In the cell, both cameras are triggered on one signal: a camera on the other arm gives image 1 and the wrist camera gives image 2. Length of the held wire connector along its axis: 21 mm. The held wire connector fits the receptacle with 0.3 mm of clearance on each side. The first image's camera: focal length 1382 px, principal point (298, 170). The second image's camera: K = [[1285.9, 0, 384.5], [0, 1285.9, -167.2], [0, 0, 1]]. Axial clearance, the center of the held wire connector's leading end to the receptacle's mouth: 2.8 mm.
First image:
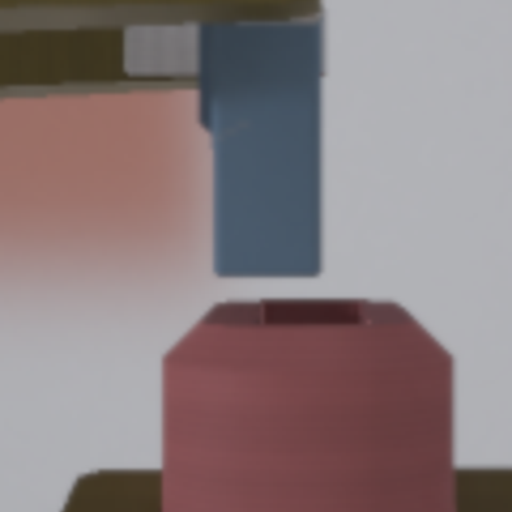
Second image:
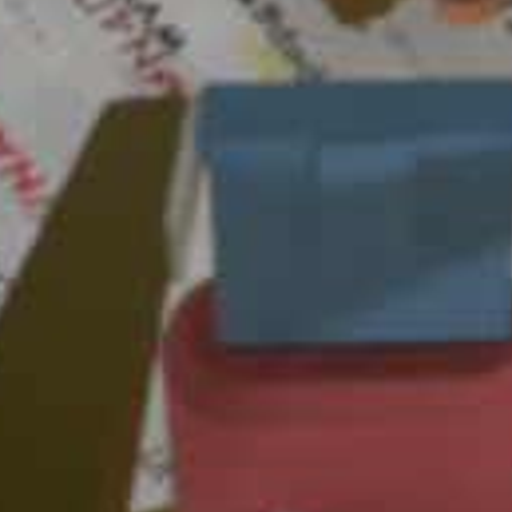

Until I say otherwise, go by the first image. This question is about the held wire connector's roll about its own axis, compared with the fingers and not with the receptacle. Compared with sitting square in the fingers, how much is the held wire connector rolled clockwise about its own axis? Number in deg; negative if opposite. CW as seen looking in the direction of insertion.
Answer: -1

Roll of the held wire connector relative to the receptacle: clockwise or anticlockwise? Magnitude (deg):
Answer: 0 deg

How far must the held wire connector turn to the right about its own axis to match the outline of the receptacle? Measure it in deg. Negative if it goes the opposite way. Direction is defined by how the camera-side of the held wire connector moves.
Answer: 0

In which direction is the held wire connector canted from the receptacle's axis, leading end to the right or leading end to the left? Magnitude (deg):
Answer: 0 deg

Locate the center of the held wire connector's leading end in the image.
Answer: (272, 270)

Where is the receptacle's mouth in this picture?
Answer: (312, 311)

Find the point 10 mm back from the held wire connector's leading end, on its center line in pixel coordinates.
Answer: (271, 125)

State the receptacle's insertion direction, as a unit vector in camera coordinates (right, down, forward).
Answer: [0.01, 1.00, -0.04]

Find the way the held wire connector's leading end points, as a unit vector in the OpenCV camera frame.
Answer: [0.01, 1.00, -0.04]

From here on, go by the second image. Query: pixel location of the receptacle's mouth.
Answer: (360, 314)

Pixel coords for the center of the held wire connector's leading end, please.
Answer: (363, 313)

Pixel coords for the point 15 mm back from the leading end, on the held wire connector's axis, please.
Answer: (364, 171)

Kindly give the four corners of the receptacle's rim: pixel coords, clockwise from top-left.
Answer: (221, 286), (496, 280), (506, 343), (215, 350)

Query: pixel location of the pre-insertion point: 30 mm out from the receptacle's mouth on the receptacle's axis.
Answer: (362, 22)

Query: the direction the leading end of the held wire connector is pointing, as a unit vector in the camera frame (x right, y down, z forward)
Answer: [-0.01, 0.91, 0.42]

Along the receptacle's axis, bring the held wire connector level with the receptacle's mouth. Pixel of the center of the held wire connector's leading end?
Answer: (363, 338)

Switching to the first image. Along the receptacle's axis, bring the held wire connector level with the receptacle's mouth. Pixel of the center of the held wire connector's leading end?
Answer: (272, 311)

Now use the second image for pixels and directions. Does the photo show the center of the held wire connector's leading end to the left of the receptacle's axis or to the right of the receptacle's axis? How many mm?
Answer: 0.2 mm right
